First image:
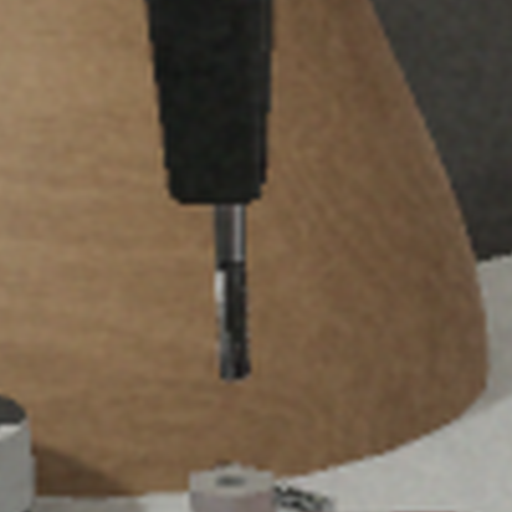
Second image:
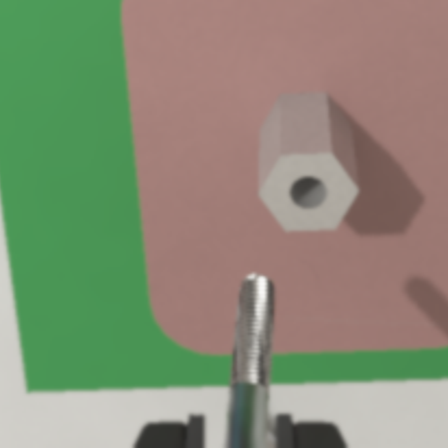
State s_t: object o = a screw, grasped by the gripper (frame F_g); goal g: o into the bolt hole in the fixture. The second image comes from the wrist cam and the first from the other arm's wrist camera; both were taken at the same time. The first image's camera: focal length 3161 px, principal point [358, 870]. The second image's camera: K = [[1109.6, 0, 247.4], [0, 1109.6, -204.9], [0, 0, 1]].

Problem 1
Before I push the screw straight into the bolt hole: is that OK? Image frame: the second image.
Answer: No. Swing the screw's tail end 2 degrees right, pivoting on its tip. Shift the screw 4.4 mm right and 0.8 mm to the near side. Then guide it straight in.
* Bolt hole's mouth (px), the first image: [232, 481]
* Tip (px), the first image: [235, 376]
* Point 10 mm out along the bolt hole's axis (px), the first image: [228, 378]
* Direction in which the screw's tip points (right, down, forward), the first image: [0.02, 0.88, 0.48]
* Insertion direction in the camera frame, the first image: [0.02, 0.90, 0.44]
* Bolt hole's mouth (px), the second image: [308, 192]
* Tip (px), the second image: [257, 288]
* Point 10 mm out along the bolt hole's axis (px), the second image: [311, 266]
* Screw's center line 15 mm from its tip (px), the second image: [245, 441]
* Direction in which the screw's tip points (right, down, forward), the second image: [0.06, -0.26, 0.96]
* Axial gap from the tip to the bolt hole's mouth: 11.6 mm
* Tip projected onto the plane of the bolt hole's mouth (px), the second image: [259, 200]
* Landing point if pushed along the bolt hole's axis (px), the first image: [239, 497]
